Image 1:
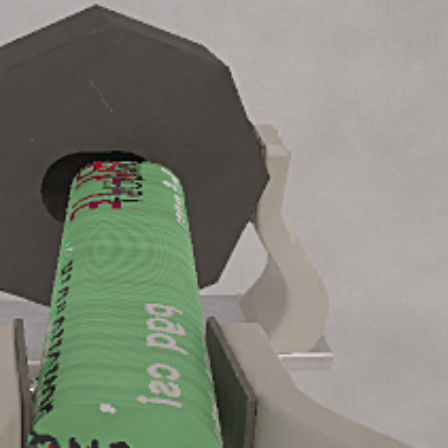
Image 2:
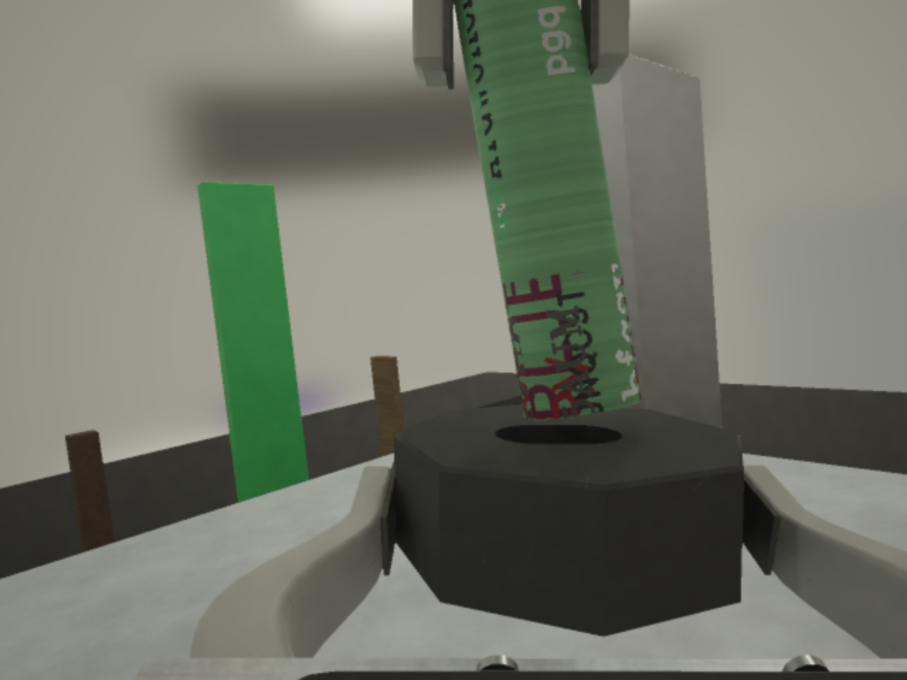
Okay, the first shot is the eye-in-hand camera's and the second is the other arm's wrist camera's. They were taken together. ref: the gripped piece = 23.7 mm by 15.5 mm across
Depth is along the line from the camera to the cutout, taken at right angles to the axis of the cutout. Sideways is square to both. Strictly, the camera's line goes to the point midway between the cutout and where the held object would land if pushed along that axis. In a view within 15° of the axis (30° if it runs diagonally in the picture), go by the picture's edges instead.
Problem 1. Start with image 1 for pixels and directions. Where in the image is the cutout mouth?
[99, 189]

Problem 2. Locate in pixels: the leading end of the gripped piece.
[126, 196]

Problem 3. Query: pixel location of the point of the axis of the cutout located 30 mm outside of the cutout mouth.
[121, 247]

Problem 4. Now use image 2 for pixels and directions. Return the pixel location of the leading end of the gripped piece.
[582, 406]

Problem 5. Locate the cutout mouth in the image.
[557, 433]

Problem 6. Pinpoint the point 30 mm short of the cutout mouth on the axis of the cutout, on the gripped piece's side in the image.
[558, 284]

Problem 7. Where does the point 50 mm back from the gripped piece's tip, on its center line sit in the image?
[541, 158]

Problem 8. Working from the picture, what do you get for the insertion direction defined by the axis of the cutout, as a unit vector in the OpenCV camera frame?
[0.01, 1.00, 0.07]

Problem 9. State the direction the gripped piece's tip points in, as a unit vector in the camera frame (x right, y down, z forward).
[0.17, 0.98, 0.05]

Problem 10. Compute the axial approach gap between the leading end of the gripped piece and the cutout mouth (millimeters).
5.5 mm

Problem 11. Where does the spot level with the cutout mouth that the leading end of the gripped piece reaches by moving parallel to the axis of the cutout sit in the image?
[582, 433]

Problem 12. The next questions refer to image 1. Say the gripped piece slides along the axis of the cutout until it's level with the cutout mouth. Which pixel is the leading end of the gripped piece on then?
[122, 187]

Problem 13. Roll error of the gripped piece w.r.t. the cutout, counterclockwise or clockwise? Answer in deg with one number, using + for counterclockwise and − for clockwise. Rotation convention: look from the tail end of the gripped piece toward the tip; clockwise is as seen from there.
-1

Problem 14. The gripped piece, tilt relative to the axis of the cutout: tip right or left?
Right

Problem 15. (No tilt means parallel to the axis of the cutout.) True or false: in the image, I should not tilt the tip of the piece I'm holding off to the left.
False

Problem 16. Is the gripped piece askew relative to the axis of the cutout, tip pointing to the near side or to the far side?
Far side

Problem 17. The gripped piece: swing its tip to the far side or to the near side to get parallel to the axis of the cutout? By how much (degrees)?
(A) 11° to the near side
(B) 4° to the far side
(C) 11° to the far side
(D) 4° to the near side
D
